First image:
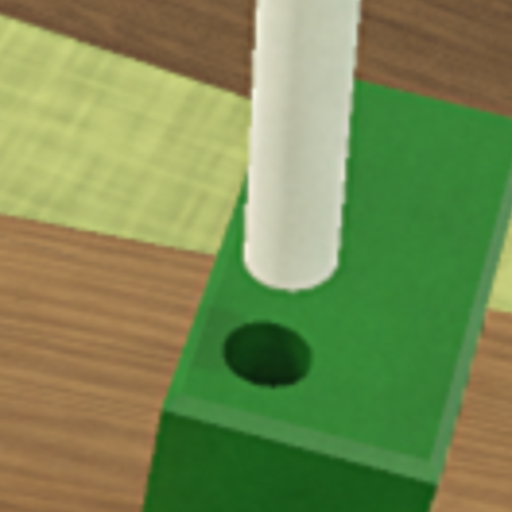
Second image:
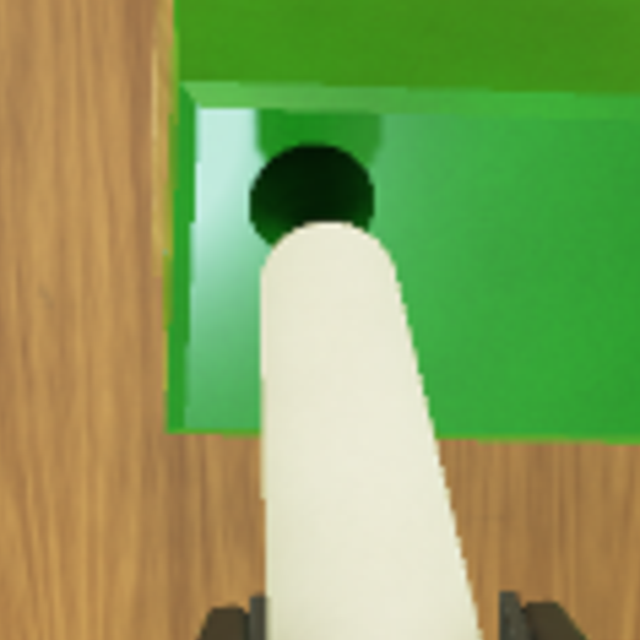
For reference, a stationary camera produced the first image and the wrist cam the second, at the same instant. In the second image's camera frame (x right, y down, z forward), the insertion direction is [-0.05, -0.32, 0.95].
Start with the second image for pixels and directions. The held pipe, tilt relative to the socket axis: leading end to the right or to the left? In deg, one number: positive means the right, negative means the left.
1.3

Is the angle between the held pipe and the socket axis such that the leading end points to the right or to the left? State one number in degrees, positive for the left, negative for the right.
-1.3

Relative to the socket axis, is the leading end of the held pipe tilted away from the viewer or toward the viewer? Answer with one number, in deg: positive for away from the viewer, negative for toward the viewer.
6.5

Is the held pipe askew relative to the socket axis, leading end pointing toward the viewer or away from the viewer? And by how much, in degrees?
6.5° away

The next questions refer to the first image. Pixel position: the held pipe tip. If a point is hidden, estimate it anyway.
[291, 256]

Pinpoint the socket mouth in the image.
[267, 354]

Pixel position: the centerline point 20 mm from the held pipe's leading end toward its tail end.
[298, 144]

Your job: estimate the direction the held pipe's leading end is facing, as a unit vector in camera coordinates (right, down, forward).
[0.09, 0.62, 0.78]

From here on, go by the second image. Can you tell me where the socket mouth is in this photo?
[311, 202]

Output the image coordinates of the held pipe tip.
[328, 288]

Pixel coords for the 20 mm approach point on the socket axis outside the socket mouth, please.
[329, 294]

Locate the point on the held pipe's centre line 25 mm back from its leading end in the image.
[342, 401]

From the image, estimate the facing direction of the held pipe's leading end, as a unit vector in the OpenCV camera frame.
[0.00, -0.21, 0.98]

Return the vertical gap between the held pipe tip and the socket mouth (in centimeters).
1.87

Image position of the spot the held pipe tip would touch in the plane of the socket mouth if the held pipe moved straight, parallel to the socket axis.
[311, 203]

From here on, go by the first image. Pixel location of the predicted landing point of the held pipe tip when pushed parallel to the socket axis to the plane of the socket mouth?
[268, 354]

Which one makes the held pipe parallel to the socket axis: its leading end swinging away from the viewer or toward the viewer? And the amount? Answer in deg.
2.3° toward

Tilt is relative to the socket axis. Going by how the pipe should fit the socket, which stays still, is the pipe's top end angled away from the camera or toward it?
The top end is angled 2.3 degrees toward the camera.
